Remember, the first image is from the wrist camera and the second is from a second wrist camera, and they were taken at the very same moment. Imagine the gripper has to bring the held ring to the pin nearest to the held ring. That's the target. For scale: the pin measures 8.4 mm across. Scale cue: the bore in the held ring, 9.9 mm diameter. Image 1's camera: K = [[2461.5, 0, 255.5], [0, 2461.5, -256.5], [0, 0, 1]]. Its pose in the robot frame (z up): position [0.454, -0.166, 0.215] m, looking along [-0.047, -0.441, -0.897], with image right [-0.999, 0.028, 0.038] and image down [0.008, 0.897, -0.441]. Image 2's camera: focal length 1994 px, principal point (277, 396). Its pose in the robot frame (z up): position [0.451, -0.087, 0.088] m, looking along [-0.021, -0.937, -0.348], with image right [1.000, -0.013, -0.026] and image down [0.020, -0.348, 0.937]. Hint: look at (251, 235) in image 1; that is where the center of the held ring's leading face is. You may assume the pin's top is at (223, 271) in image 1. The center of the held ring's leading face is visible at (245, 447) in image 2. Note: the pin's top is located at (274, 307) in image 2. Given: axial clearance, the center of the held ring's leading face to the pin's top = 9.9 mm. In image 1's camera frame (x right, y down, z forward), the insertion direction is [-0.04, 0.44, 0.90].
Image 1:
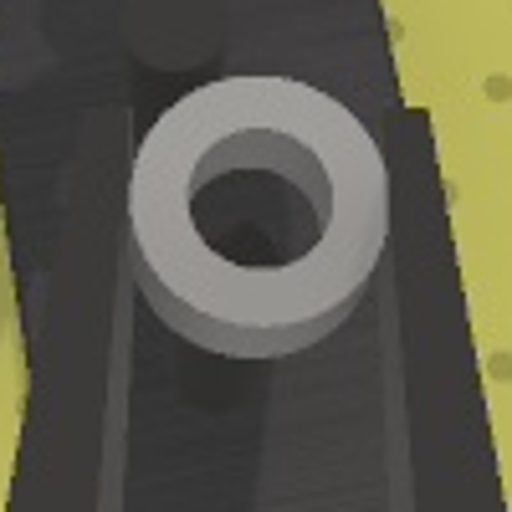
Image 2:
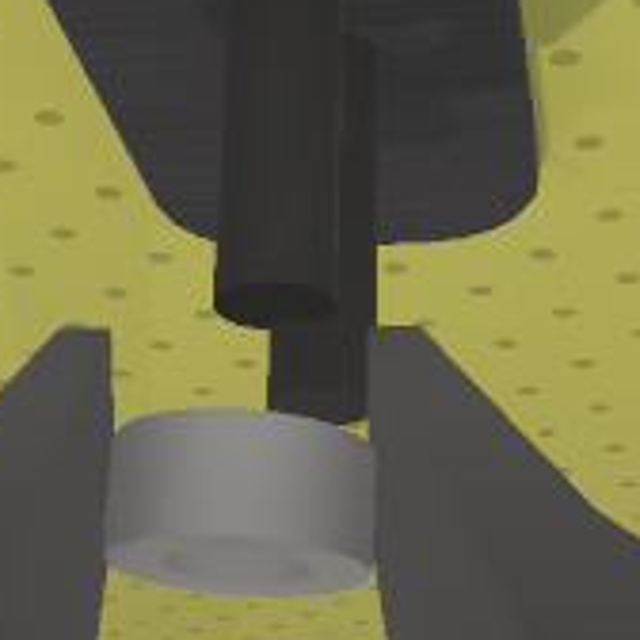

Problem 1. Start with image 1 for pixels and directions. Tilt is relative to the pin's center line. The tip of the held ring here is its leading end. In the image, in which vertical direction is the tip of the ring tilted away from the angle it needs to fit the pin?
Down
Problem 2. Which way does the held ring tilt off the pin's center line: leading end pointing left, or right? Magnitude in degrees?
Left, 2 degrees
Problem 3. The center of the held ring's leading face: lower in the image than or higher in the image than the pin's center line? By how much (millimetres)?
Higher, 0.1 mm
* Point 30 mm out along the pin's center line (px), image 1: (236, 152)
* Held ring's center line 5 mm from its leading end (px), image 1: (256, 212)
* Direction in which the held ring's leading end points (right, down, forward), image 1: [-0.08, 0.48, 0.87]
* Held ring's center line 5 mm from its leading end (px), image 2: (240, 521)
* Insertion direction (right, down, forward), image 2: [0.03, -0.94, 0.35]
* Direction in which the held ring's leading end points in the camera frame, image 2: [0.07, -0.95, 0.30]
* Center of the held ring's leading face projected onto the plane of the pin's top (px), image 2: (250, 306)
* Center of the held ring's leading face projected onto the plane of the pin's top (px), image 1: (246, 270)
